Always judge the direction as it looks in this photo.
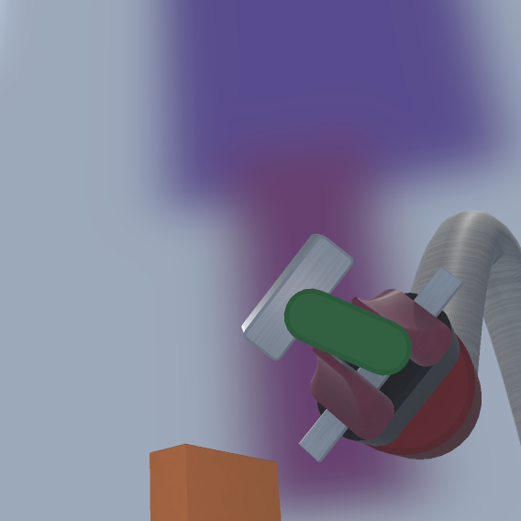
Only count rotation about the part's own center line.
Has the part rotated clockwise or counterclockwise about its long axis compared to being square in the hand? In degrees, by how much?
counterclockwise, 16°

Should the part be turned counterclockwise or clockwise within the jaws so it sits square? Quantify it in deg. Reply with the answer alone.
clockwise, 16°
